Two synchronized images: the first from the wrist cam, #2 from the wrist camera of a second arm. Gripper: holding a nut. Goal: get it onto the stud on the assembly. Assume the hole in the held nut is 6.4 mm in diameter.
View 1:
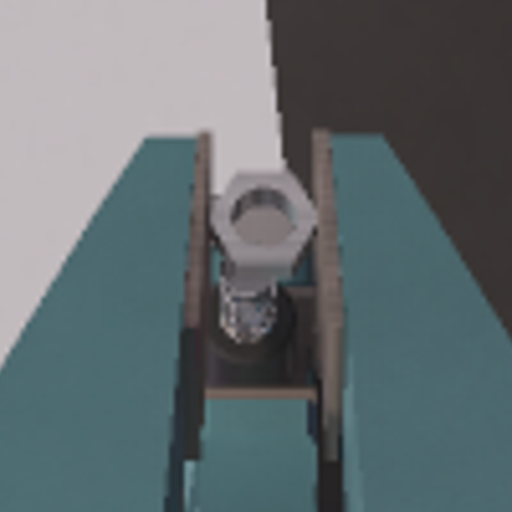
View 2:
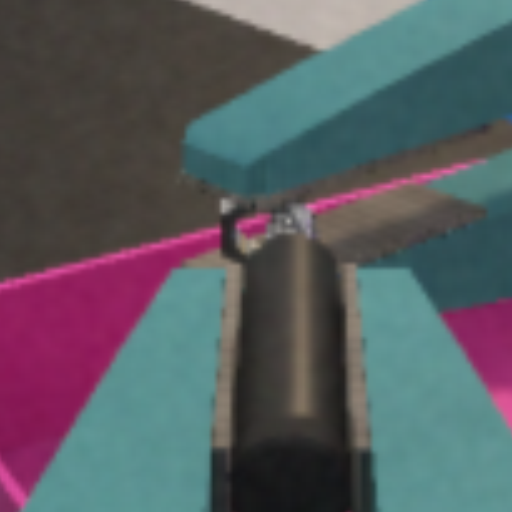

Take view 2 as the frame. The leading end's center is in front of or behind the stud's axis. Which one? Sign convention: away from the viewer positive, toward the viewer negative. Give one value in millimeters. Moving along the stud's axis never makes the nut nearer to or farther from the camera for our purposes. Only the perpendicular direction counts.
+2
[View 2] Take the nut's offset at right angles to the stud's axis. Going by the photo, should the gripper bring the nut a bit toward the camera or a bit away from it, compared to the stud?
A bit toward the camera, 2 mm.
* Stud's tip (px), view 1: (248, 269)
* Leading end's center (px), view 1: (263, 235)
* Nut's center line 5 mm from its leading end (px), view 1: (263, 217)
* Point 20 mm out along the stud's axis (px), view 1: (249, 194)
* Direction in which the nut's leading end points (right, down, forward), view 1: [0.00, 0.39, 0.92]
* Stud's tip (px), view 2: (291, 223)
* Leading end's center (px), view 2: (261, 235)
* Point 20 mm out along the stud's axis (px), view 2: (292, 165)
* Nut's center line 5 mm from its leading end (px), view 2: (262, 219)
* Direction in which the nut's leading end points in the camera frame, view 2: [0.00, 0.43, -0.91]
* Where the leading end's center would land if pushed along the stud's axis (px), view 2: (261, 235)
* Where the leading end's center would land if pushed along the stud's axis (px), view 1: (263, 236)
